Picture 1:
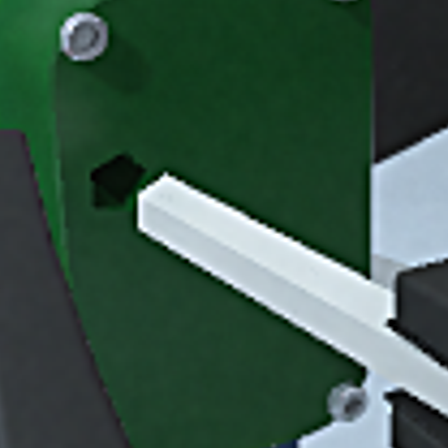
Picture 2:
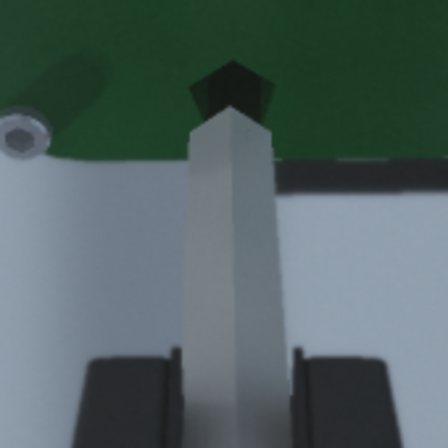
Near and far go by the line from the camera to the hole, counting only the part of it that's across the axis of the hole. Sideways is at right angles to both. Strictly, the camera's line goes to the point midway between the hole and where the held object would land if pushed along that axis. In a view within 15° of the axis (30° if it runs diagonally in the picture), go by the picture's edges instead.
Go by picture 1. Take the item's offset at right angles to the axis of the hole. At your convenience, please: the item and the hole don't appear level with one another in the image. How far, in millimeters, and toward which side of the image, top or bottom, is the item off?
Toward the top, 1.1 mm
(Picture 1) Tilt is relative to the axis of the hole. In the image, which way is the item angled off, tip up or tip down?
Tip down
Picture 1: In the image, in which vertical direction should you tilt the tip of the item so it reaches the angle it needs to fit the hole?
Up
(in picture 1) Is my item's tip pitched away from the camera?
No.
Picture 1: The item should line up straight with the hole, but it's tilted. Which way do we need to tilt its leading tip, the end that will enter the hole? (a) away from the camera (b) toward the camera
a
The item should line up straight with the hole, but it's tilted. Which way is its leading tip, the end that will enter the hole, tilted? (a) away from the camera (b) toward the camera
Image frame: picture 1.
b
